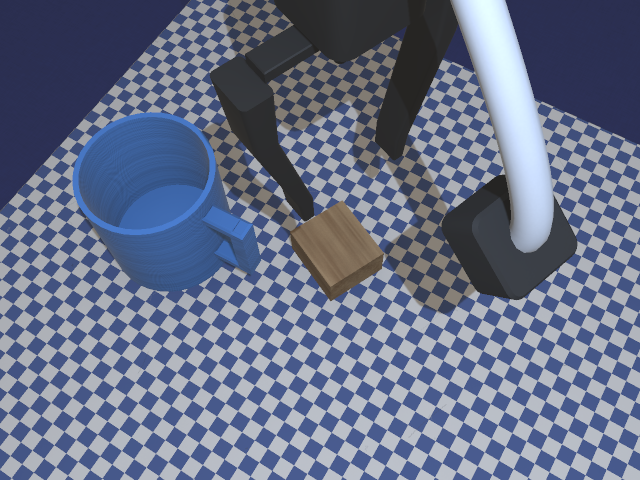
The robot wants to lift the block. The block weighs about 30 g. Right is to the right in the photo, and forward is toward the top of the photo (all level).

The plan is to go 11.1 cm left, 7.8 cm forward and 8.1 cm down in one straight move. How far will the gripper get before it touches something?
About 7.3 cm
